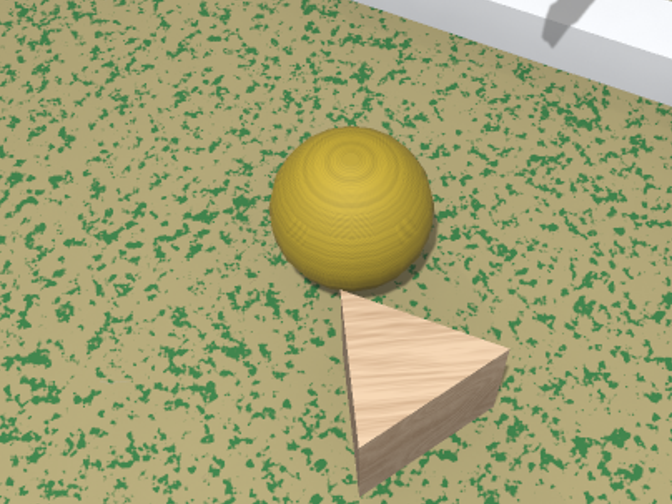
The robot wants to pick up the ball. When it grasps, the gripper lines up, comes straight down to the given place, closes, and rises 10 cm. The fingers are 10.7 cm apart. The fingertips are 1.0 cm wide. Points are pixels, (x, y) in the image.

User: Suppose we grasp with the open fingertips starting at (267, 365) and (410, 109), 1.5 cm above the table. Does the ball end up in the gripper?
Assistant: Yes.
